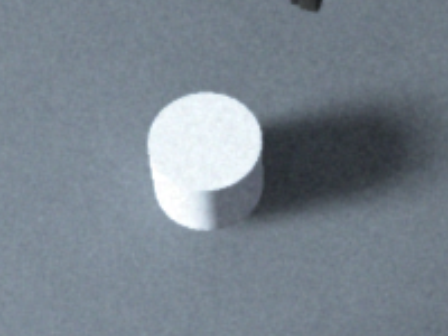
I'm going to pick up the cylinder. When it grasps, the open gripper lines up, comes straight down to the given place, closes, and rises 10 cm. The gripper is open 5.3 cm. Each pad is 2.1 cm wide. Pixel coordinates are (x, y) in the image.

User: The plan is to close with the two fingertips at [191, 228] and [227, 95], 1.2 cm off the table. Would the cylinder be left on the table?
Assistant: No
